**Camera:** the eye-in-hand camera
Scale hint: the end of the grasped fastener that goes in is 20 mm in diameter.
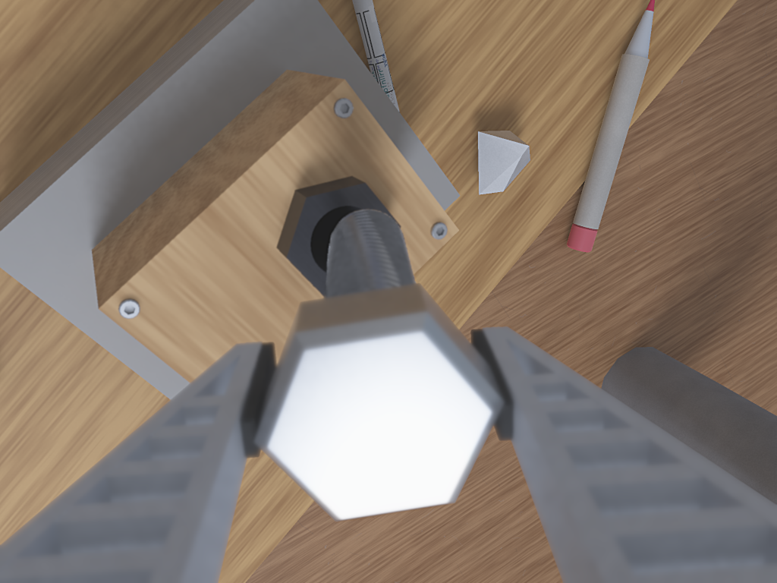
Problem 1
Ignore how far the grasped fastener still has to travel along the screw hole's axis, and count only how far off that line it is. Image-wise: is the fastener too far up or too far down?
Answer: Too far up
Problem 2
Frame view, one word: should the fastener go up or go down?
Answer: down
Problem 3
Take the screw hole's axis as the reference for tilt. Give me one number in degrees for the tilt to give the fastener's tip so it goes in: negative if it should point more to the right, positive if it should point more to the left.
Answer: +21°
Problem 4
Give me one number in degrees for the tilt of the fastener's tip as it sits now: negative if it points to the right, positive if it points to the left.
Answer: -21°
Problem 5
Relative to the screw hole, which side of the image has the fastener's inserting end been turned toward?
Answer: Right
